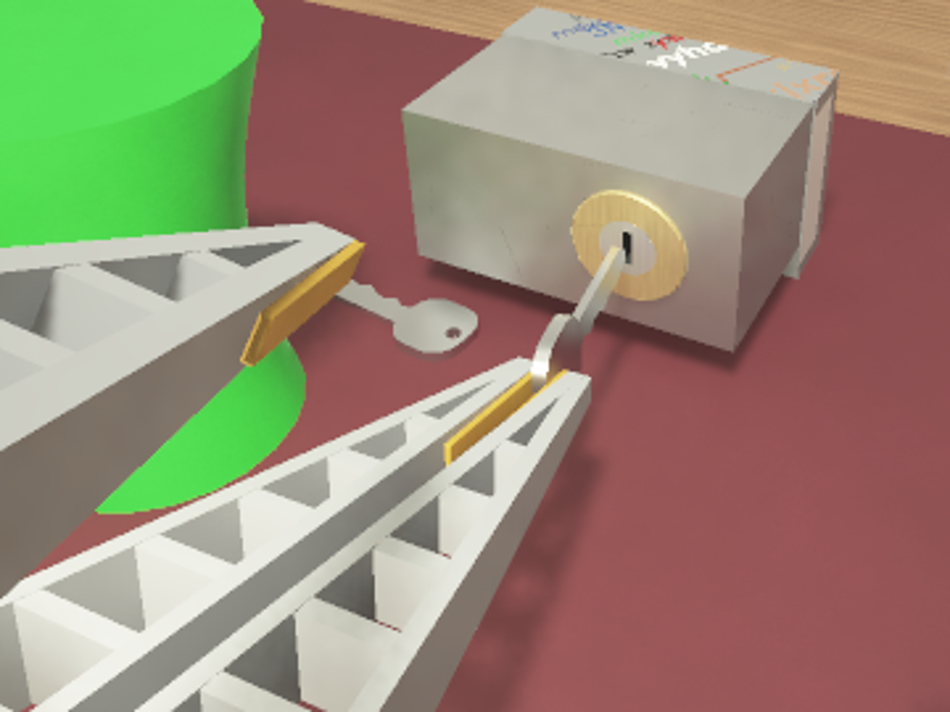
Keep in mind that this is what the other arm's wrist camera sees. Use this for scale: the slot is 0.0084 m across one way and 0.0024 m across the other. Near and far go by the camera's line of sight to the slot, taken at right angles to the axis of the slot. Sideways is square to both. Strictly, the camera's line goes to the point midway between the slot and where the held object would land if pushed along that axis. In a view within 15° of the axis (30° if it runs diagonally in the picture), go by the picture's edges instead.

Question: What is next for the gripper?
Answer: Tilt the held key's back end 7° left and 5° to the far side, pivoting on its tip. Twist it 4° clockwise, as seen from its back end. Then slide it straight in.
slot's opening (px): [627, 248]
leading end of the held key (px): [621, 254]
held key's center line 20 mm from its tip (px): [590, 308]
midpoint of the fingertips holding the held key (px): [554, 378]
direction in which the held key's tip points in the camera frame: [0.29, -0.51, 0.81]
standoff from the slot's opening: 3.0 mm
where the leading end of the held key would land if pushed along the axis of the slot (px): [627, 247]
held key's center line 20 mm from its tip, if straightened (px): [578, 306]
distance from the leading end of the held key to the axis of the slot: 0.2 mm
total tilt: 8°
